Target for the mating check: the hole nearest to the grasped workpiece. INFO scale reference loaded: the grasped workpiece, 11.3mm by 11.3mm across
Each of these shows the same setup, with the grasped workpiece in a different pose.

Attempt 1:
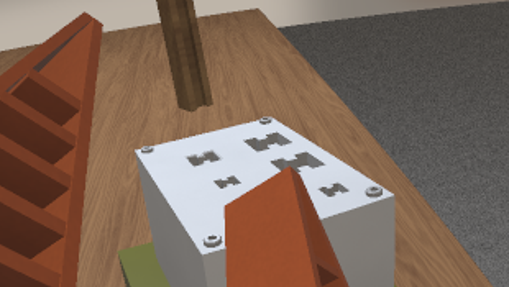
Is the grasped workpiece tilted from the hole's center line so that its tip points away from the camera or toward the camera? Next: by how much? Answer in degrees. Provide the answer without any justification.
toward, 1°
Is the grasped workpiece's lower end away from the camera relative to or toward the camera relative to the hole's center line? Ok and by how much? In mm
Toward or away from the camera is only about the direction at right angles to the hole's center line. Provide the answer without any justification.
toward, 2.0 mm

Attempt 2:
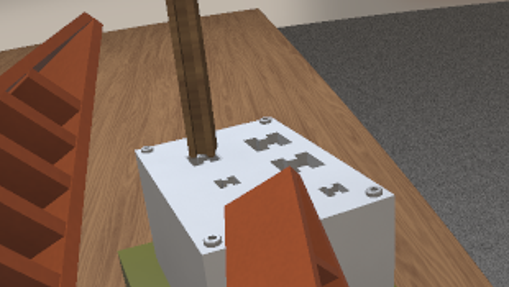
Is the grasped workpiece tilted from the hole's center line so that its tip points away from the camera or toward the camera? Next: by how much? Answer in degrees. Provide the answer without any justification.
away, 3°
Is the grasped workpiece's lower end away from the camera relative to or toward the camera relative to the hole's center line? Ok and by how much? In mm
away, 0.2 mm

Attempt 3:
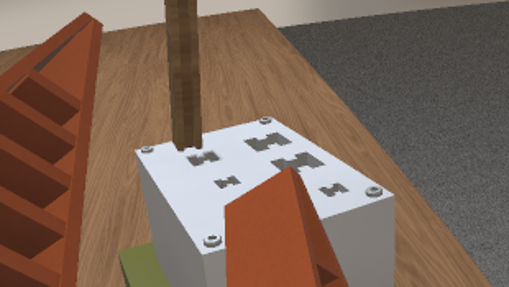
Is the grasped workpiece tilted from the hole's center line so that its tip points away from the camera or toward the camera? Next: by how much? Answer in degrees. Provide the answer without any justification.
away, 4°
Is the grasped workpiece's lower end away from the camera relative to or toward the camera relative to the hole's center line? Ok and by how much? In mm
away, 2.1 mm

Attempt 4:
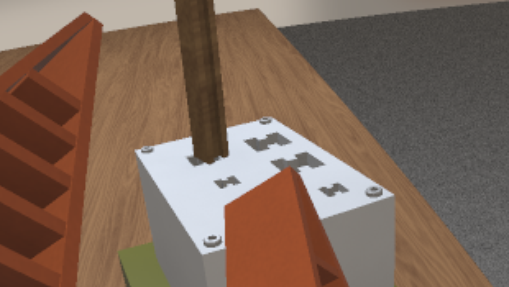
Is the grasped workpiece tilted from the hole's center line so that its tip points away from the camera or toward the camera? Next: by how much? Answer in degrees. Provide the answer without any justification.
away, 6°
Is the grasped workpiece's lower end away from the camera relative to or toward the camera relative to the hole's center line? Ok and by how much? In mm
toward, 2.9 mm

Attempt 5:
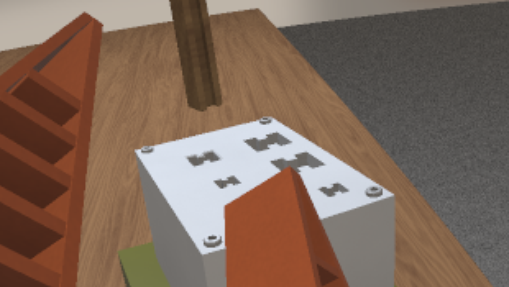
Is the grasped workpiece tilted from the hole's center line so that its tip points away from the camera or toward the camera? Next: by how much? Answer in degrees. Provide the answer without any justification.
away, 2°
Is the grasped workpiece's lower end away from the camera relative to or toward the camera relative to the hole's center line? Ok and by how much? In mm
away, 1.0 mm

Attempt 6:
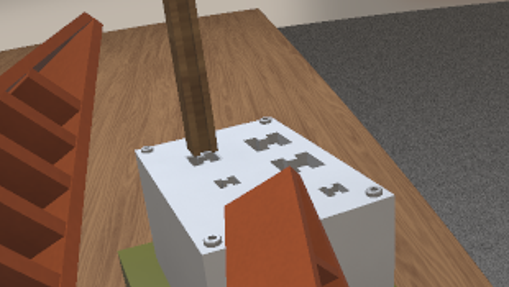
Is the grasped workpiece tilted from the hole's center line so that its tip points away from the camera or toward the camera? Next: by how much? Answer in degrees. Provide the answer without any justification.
0°
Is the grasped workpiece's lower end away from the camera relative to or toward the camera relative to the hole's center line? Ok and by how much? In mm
0.0 mm

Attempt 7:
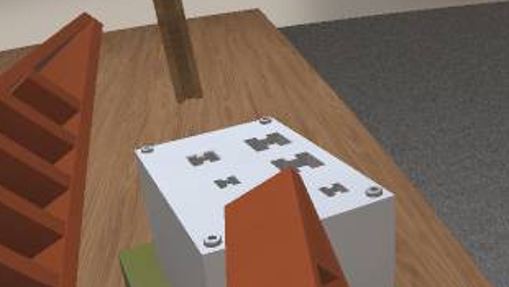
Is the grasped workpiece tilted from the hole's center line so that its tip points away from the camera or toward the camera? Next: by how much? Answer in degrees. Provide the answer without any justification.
away, 1°
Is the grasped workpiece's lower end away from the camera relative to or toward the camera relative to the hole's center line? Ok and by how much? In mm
toward, 2.2 mm

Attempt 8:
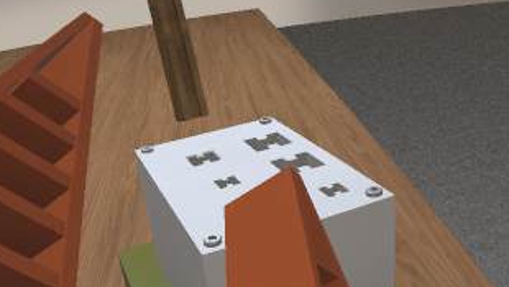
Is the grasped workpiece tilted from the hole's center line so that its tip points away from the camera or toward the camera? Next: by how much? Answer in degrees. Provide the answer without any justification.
toward, 15°
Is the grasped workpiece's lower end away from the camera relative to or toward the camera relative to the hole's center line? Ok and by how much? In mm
toward, 0.5 mm
